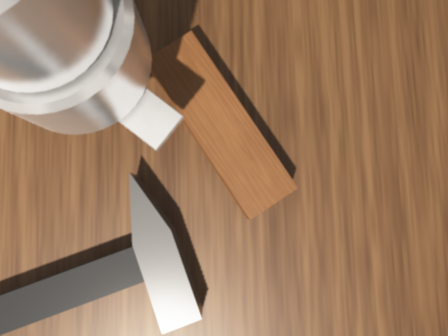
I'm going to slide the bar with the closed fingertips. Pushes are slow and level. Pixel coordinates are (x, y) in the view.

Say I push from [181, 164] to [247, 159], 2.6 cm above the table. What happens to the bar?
It slides, and turns counterclockwise by about 25° (seen from above).
